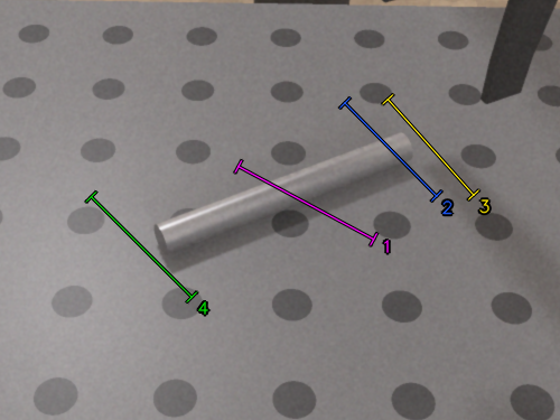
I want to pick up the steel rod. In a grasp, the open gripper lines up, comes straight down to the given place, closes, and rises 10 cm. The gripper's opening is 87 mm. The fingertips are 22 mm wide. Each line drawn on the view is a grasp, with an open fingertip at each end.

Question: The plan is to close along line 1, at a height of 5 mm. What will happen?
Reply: It's held firmly, and lifts cleanly.
